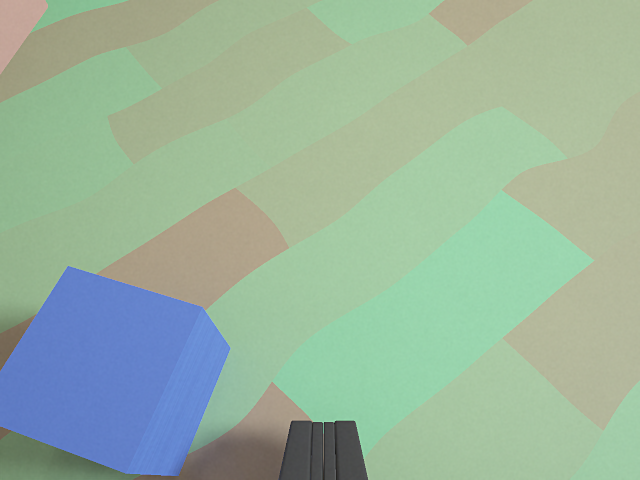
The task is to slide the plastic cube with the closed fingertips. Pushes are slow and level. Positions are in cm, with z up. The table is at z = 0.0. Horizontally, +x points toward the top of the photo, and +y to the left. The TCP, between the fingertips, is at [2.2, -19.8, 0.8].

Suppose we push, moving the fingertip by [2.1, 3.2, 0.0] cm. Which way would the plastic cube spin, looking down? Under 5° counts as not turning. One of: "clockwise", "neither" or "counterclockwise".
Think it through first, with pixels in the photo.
The push goes from [323, 447] to [196, 357].
In the photo, it goes mostly left.
The center of mass is at [125, 375]. Projected to the push's height, it's at [138, 382].
The push's line passes above the center of mass.
Pushing left, above the center of mass, turns it counterclockwise.
Answer: counterclockwise

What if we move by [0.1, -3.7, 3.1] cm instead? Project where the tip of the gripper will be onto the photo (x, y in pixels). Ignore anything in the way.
[541, 429]

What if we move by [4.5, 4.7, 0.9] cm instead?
[145, 258]

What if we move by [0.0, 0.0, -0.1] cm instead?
[323, 447]

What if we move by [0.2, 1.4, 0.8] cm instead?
[257, 436]
